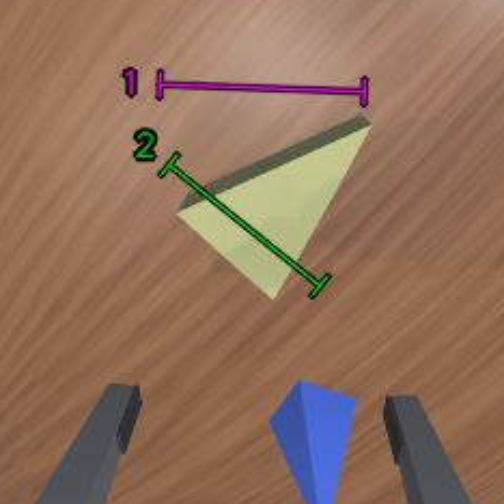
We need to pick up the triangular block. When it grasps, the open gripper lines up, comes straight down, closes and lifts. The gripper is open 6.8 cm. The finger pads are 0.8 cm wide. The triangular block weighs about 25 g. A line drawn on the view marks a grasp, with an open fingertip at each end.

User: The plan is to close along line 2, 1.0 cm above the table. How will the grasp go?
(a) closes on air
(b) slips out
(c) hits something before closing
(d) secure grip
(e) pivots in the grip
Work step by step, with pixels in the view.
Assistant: Open fingertips: [169, 164] and [320, 285]
Way in: clear.
The fingers overlap it by 1.0 cm from their tips.
Width at the pads: 4.0 cm
Once gripped, the pads press on it about 20° from head-on.
Weight: about 25 g
Center of mass: [272, 206], 1.2 cm horizontally from the middle of where it's gripped
The pads can hold that.
Answer: d
